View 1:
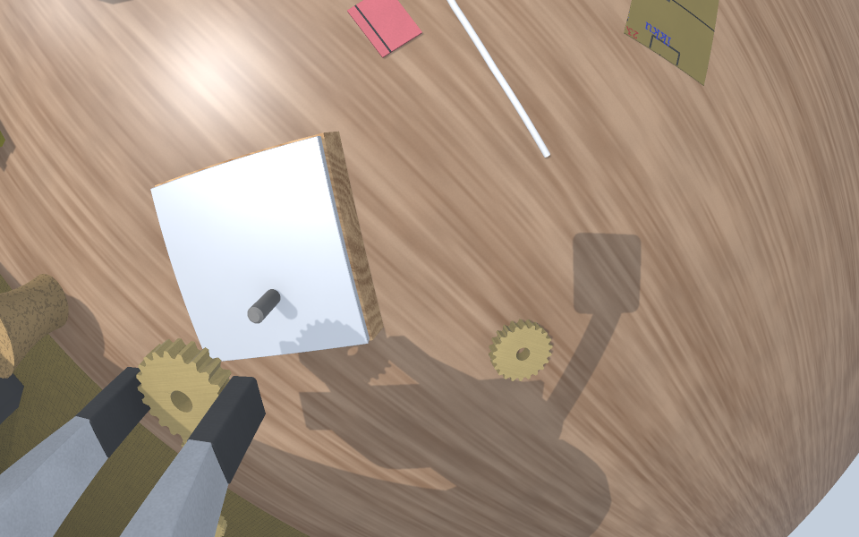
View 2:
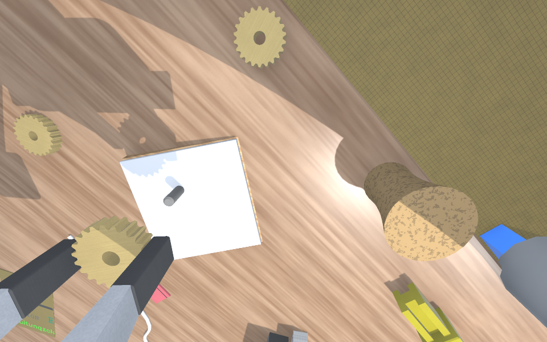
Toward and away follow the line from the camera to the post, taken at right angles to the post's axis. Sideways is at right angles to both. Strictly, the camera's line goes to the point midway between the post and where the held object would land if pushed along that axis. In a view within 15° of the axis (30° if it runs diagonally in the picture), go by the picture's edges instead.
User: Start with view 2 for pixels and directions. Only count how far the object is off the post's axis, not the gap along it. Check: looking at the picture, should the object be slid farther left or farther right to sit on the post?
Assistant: Farther right
